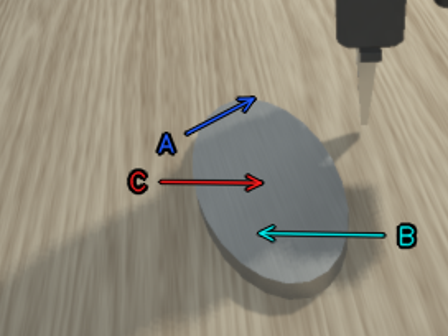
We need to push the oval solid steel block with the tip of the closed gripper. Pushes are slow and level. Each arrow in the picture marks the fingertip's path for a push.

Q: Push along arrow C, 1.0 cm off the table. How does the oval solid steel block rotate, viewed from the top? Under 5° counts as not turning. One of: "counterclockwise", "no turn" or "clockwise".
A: no turn
